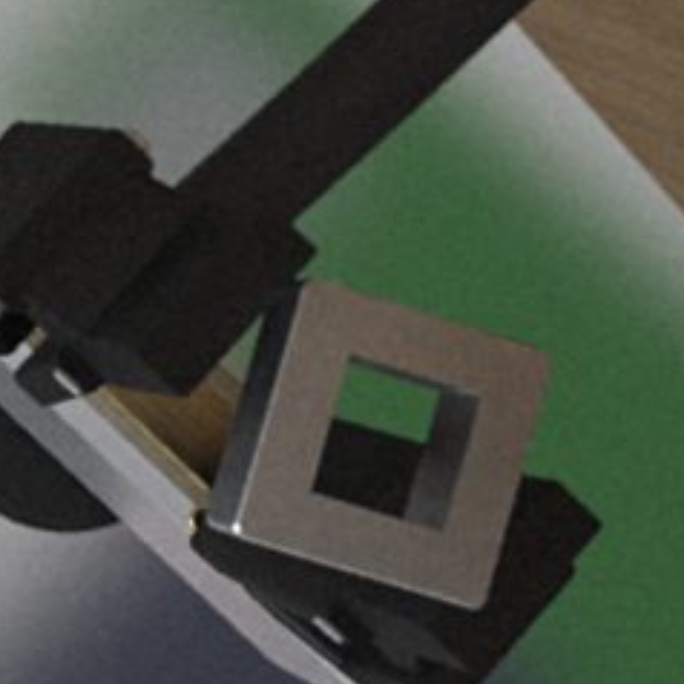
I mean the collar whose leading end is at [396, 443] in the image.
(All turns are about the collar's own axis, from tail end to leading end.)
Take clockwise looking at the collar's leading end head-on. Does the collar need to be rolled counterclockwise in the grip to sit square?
no
